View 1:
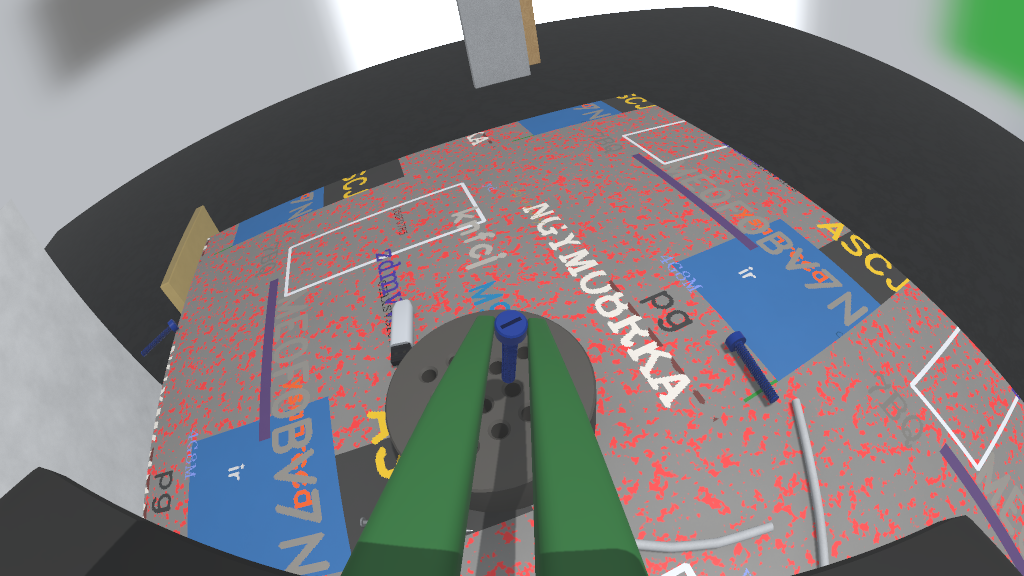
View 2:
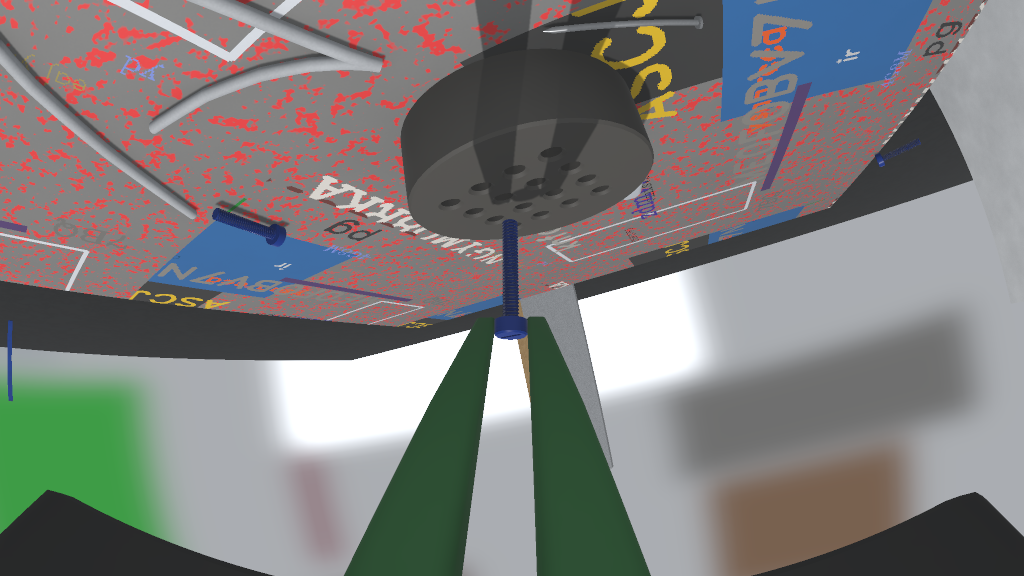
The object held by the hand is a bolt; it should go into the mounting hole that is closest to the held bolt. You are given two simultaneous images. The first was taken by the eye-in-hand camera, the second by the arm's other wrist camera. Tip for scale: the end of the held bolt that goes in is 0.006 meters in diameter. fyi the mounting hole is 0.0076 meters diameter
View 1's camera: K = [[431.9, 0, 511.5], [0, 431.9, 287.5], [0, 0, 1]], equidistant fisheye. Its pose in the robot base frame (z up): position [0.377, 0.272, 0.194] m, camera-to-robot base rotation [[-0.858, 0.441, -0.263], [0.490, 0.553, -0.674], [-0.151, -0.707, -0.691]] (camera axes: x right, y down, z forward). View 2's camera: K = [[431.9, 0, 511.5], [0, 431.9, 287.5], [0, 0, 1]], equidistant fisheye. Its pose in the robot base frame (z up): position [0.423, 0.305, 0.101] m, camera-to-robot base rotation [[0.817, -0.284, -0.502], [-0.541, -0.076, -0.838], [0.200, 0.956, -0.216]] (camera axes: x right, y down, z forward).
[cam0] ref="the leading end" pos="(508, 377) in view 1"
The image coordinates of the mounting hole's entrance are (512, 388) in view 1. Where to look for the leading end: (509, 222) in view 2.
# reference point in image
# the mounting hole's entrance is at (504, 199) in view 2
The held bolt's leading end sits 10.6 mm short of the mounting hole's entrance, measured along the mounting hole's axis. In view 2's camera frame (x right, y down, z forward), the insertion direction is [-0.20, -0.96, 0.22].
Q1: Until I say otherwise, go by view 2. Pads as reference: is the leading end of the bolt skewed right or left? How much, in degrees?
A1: 0 degrees
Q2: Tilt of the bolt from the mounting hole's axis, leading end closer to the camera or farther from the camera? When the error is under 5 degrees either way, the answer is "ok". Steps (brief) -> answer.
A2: If it were straight, the bolt would be seen about 69° from end-on
It's seen about 60° from end-on
Its tail end leans 69 - 60 = 9° closer to the camera, so its leading end points farther from the camera
Final answer: Farther
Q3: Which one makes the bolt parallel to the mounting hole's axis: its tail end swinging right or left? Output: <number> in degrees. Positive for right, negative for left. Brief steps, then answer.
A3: Leading end at (509, 222)
30 mm back along its center line: (510, 296)
If it were straight, that would be at (526, 298)
The difference has a component of 14.8 px left
At about 2.79 px/mm, that's 14.8 / 2.79 = 5.3 mm
Its tail end leans asin(5.3 / 30) = 10° that way, so its leading end points right
Final answer: +10
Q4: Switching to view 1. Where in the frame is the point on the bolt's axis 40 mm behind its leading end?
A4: (510, 329)
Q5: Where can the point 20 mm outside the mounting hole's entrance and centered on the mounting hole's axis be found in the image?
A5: (504, 362)
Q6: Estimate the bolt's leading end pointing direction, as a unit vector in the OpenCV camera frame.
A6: [-0.03, 0.59, 0.80]
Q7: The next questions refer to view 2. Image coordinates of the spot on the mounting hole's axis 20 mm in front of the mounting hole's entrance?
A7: (514, 246)
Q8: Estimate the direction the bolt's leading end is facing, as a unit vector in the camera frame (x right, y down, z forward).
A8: [-0.01, -0.93, 0.36]
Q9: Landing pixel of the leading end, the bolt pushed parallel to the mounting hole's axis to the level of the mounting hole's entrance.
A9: (504, 197)
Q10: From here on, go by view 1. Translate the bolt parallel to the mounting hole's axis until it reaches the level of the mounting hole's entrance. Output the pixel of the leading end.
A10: (512, 390)
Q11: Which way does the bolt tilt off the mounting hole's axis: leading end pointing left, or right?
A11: Left
